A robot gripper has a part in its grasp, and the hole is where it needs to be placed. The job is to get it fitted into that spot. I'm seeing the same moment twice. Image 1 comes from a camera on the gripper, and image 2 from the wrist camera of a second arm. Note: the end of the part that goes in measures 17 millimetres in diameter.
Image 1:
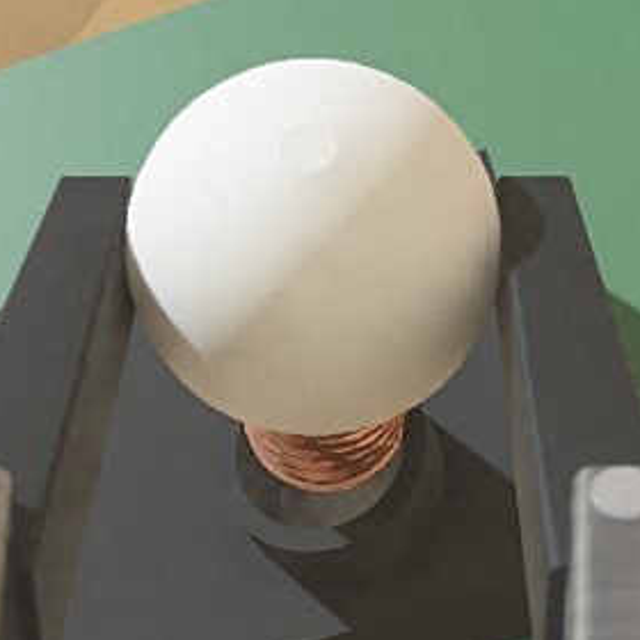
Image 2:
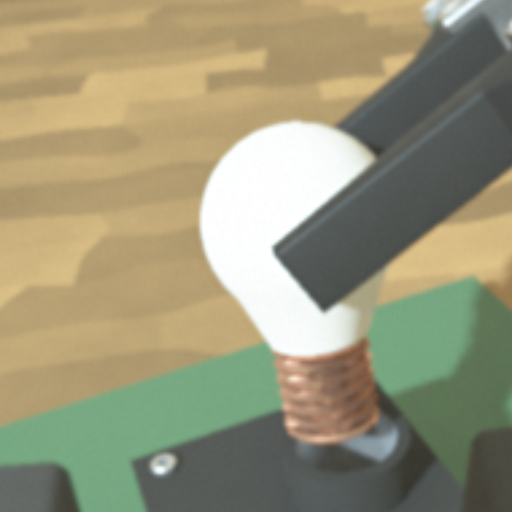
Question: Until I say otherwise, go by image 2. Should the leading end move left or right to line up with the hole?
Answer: right
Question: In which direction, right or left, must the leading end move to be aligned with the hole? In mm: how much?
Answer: 2 mm right
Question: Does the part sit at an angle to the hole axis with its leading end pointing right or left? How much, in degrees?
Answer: 1° right
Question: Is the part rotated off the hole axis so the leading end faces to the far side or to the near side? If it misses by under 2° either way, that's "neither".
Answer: near side
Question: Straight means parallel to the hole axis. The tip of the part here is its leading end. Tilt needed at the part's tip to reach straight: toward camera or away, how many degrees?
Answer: Away, 13°
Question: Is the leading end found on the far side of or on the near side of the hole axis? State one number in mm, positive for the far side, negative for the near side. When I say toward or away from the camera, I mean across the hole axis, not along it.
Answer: 1
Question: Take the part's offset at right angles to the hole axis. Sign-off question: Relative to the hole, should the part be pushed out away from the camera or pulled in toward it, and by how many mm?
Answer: In toward the camera, 1 mm
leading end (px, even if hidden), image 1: [325, 419]
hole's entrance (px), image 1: [318, 446]
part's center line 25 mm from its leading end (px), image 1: [318, 309]
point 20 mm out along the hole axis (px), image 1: [265, 367]
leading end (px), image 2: [333, 422]
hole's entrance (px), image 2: [345, 437]
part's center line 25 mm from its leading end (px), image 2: [312, 290]
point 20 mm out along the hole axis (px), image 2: [333, 346]
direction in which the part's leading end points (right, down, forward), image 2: [0.13, 0.92, 0.38]
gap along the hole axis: 3 mm
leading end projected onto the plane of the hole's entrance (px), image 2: [335, 434]
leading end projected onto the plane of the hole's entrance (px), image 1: [331, 429]
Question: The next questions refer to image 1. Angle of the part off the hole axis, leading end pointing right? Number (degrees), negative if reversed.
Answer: -13
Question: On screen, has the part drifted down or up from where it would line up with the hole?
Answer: Up
